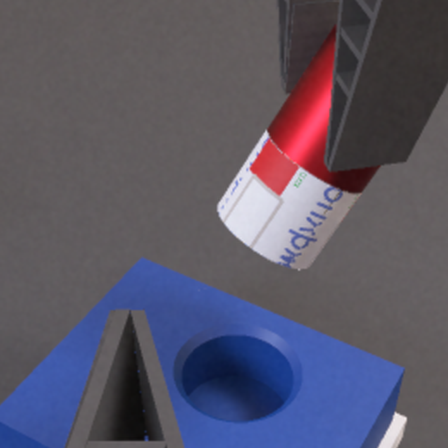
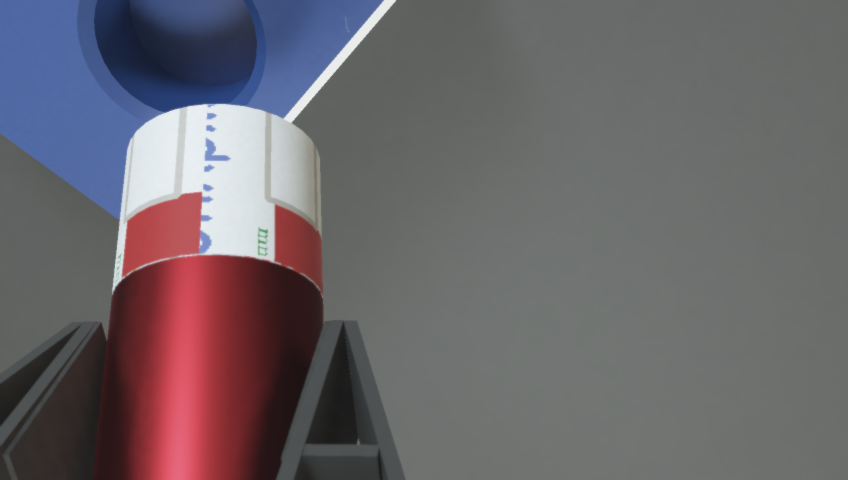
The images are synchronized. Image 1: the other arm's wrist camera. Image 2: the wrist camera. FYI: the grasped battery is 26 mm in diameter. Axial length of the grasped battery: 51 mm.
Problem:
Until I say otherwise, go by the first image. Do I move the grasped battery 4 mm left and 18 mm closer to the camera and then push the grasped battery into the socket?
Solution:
No. Tilt the grasped battery's rear end 28° left and 19° closer to the camera, pivoting on its leading end. Then make that move, and slide it straight in.
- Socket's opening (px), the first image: [237, 370]
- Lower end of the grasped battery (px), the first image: [264, 235]
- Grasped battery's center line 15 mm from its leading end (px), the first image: [298, 184]
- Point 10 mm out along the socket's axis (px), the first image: [239, 342]
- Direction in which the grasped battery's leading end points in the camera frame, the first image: [-0.52, 0.78, 0.35]
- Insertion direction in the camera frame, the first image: [-0.03, 0.76, 0.65]
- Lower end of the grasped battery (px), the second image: [225, 161]
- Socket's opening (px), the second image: [171, 41]
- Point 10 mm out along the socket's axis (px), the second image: [150, 59]
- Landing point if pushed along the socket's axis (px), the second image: [272, 93]
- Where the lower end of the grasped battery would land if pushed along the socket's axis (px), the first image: [257, 318]
